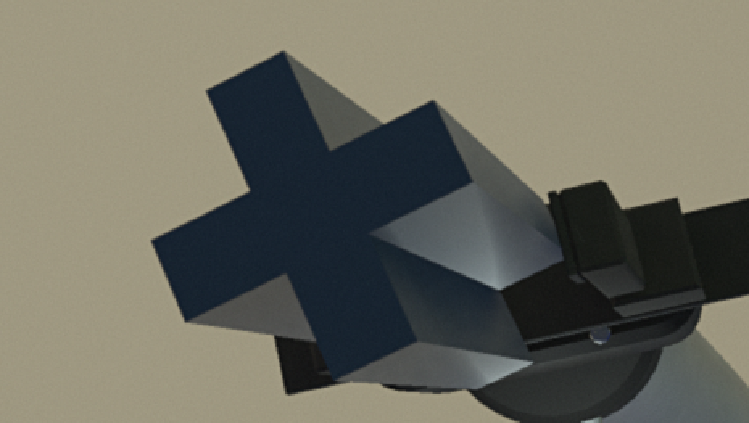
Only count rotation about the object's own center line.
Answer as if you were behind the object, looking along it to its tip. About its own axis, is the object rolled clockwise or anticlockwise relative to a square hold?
clockwise
